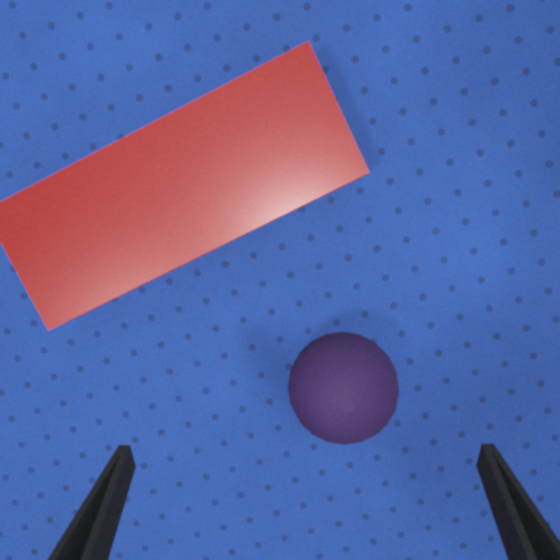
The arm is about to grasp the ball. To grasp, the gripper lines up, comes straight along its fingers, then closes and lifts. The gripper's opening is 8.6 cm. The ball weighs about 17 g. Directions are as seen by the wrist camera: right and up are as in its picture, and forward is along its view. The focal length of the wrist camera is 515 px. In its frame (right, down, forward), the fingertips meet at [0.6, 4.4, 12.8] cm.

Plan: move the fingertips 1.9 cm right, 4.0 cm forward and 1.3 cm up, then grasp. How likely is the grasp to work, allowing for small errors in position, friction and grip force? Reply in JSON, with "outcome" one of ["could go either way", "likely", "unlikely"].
{"outcome": "could go either way"}

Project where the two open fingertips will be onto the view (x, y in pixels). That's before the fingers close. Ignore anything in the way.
[224, 375] and [489, 373]
